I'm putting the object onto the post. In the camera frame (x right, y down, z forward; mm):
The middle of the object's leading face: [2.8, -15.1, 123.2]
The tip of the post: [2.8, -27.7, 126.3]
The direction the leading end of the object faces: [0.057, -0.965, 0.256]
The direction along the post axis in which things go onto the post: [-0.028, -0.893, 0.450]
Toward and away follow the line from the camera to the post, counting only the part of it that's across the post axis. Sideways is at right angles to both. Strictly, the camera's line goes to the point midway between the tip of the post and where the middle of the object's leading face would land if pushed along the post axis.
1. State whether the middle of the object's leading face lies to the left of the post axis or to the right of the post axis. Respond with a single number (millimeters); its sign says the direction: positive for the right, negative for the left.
-0.5
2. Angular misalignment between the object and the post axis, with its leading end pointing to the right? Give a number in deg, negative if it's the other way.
5
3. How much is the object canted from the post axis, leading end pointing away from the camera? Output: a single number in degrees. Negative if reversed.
-12
